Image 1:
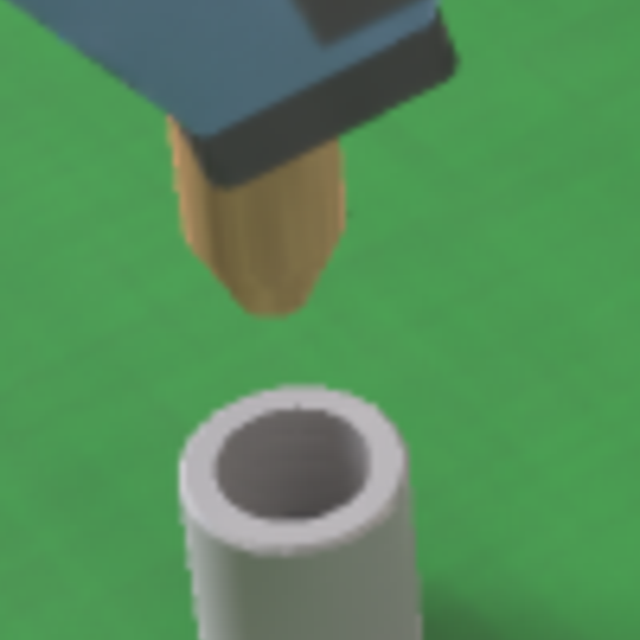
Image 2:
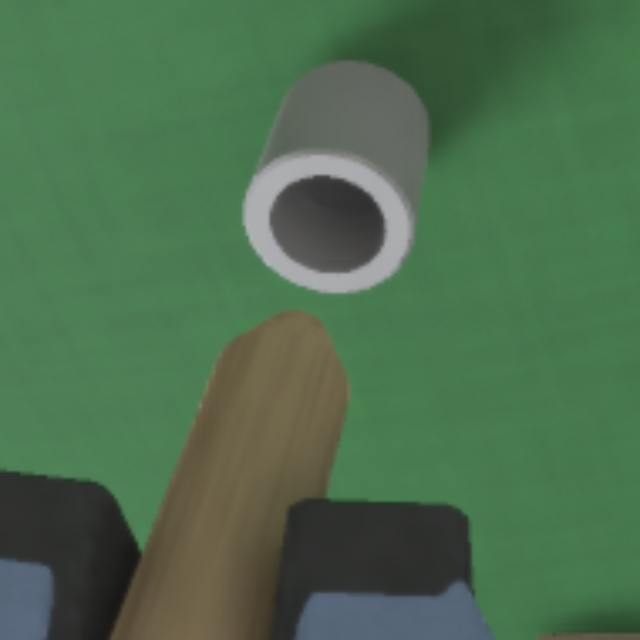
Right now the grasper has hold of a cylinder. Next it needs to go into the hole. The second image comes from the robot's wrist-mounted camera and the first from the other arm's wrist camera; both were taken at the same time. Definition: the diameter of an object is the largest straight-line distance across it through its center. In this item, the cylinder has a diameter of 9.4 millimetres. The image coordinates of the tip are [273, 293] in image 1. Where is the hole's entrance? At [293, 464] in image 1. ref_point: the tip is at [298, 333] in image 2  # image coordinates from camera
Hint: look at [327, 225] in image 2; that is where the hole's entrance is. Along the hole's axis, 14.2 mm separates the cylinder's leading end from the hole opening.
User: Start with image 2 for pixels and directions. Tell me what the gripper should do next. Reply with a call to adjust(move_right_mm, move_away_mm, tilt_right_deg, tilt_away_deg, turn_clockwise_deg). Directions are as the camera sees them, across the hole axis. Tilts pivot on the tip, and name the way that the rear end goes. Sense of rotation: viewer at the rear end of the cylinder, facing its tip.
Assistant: adjust(0.0, -0.1, 2, -1, 0)
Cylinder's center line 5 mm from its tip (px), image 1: [266, 227]
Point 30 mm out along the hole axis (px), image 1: [253, 82]
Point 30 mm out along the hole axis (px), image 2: [258, 485]
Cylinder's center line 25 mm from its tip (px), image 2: [216, 595]
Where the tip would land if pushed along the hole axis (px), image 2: [326, 226]
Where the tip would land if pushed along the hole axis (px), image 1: [292, 463]
